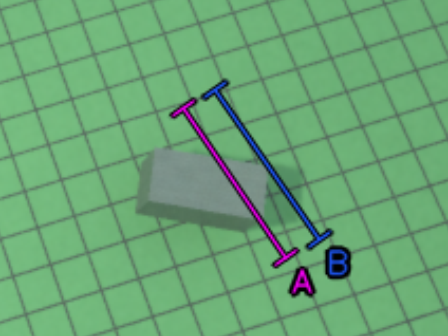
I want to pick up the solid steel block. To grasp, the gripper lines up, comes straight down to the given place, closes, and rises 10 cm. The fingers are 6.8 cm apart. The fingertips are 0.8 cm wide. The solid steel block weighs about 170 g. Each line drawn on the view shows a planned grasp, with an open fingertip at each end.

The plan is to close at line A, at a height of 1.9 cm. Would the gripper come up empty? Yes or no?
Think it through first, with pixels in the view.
Open fingertips: [183, 108] and [285, 257]
Way in: clear.
The fingers overlap it by 0.5 cm from their tips.
Width at the pads: 2.9 cm
Once gripped, the pads press on it about 10° from head-on.
Weight: about 170 g
Center of mass: [199, 190], 1.3 cm horizontally from the middle of where it's gripped
The pads can hold that.
Answer: No
